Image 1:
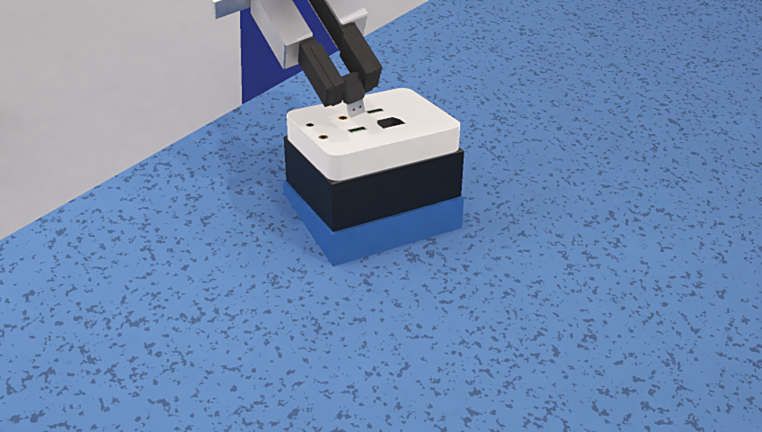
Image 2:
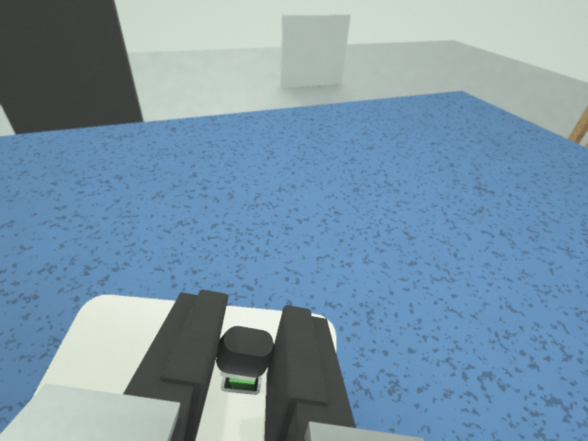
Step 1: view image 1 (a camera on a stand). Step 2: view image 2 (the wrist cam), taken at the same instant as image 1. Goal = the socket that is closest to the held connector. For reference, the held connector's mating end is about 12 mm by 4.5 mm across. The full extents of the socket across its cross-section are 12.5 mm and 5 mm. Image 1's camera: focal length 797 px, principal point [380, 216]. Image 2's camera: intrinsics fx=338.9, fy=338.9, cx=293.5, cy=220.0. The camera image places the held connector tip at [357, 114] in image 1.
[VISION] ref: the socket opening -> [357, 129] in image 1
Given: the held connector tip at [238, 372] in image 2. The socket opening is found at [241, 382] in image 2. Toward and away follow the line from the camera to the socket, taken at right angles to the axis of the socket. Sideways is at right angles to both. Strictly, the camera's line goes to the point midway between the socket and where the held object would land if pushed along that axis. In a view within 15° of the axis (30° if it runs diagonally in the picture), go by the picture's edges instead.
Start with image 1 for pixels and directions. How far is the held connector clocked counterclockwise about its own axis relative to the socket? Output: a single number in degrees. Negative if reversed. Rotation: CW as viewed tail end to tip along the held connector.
0

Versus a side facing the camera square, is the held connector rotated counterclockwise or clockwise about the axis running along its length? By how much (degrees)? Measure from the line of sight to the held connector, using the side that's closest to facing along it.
Can't tell exactly from this view: somewhere between 5° counterclockwise and 33° counterclockwise. I'd look again from closer, or from another side.

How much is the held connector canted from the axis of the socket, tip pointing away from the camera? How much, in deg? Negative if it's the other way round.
5
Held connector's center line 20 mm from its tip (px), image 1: [352, 89]
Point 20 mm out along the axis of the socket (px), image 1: [356, 104]
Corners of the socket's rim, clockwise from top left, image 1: [347, 129], [363, 126], [366, 129], [351, 132]
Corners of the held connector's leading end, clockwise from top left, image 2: [222, 362], [256, 368], [254, 381], [219, 376]
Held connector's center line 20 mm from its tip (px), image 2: [244, 353]
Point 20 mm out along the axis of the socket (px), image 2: [236, 365]
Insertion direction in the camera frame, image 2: [-0.03, 0.65, 0.76]
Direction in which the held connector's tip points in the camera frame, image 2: [-0.22, 0.62, 0.75]
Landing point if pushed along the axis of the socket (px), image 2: [241, 382]
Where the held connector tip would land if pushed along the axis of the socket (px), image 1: [357, 129]
